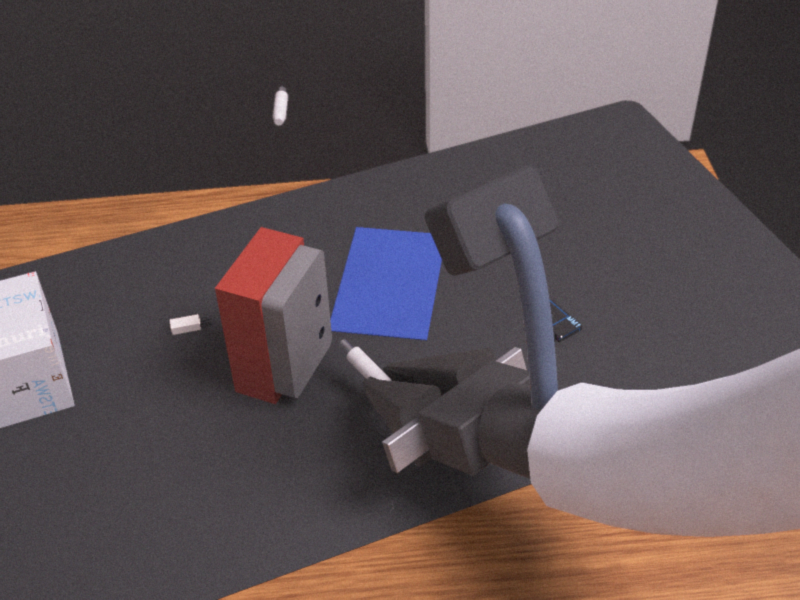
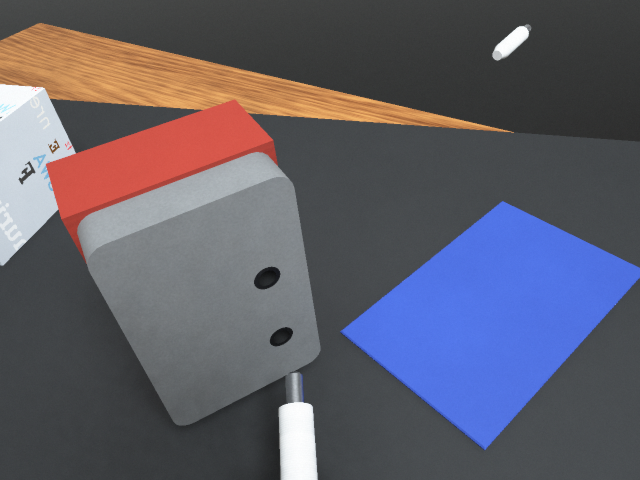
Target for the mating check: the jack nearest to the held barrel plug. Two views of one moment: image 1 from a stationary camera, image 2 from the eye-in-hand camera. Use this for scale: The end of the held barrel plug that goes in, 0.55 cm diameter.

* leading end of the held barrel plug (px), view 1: (341, 341)
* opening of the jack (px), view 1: (321, 332)
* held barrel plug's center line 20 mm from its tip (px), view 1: (362, 362)
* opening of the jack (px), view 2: (281, 336)
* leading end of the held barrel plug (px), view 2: (293, 373)
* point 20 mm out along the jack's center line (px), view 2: (308, 381)
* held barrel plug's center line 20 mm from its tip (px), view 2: (297, 438)
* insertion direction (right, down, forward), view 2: [-0.47, -0.57, 0.67]
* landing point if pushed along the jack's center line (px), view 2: (273, 340)
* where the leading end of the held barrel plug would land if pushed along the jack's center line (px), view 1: (319, 335)

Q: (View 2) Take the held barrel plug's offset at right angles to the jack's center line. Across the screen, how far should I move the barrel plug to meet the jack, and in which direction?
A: 3 mm to the right

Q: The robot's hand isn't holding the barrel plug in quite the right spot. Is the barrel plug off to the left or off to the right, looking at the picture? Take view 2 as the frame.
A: It's off to the left.

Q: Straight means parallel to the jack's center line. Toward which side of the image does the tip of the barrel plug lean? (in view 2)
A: Right

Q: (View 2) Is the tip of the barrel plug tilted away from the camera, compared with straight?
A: No

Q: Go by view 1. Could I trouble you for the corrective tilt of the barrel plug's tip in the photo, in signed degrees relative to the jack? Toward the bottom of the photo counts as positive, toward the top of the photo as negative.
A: +27°
